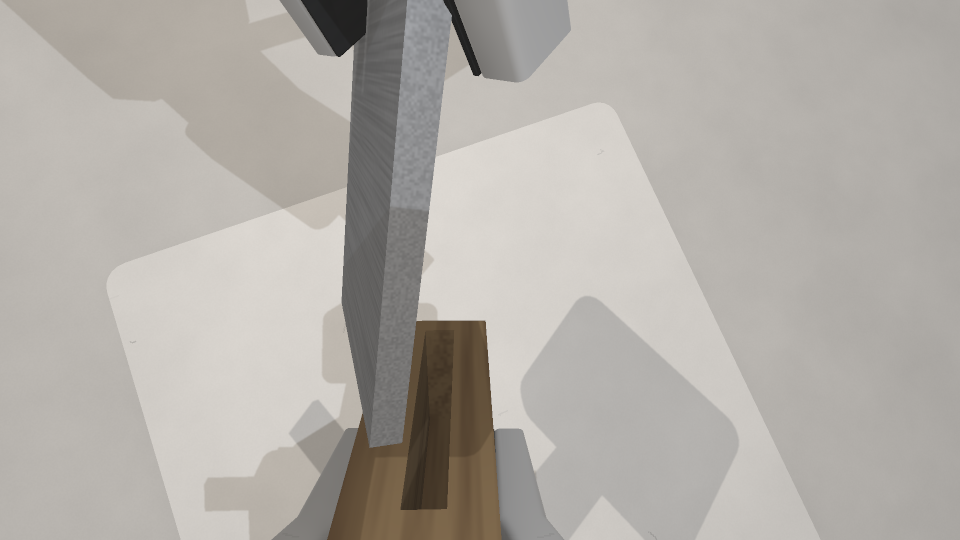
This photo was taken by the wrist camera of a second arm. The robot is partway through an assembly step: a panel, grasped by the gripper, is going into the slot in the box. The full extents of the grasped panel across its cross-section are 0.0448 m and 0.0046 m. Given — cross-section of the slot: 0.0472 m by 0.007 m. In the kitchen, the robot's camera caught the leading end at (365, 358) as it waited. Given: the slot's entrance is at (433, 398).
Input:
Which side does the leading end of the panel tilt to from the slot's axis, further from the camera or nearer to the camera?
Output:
nearer
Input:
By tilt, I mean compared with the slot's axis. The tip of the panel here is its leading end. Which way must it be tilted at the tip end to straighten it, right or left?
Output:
right
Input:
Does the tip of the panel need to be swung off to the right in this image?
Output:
Yes.
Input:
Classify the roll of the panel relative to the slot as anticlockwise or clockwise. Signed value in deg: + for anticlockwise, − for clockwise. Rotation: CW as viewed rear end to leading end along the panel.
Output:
19
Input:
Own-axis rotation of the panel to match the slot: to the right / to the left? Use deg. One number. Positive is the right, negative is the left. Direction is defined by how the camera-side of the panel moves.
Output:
-19
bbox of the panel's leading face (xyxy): [341, 302, 402, 448]
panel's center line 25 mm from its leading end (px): (374, 229)
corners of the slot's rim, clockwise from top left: (425, 330), (454, 330), (447, 509), (400, 510)
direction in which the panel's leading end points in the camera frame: [-0.15, 0.92, 0.35]
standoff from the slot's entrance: 10.1 mm
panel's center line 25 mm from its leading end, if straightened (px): (349, 232)
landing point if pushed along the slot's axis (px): (370, 400)
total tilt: 9 degrees
